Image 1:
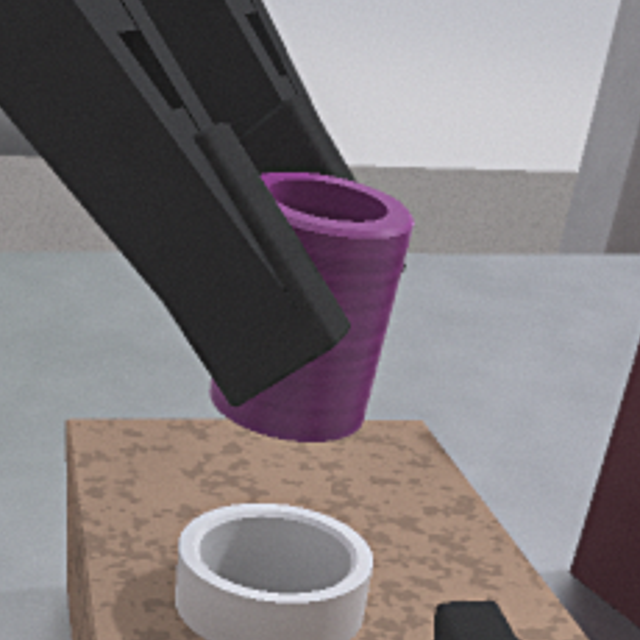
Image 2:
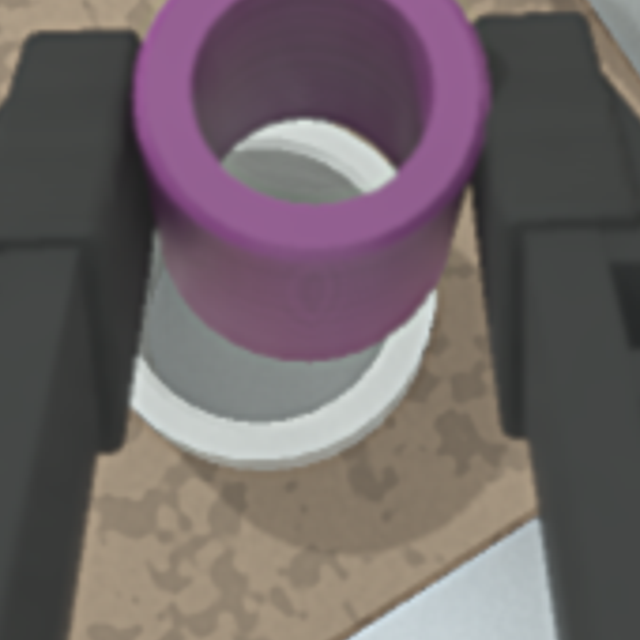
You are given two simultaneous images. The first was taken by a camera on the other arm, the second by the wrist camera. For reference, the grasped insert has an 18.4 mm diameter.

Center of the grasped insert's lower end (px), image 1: [287, 402]
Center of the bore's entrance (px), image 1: [276, 549]
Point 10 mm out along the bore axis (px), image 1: [284, 480]
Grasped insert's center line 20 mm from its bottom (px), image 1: [321, 231]
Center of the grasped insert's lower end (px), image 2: [305, 216]
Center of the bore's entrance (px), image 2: [259, 281]
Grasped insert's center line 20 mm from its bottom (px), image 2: [311, 108]
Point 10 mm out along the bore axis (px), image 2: [252, 256]
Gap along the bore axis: 21.9 mm
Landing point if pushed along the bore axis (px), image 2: [313, 276]
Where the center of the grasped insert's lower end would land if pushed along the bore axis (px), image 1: [268, 563]
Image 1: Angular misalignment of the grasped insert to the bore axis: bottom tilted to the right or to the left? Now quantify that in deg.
Left, 4.4°
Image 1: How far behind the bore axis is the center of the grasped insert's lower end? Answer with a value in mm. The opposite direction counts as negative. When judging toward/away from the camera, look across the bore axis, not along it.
-3.8
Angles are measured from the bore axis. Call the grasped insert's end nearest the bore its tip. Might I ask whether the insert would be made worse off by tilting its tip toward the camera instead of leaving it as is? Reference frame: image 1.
No
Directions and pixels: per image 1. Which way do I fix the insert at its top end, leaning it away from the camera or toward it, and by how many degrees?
Away from the camera, 3.9°
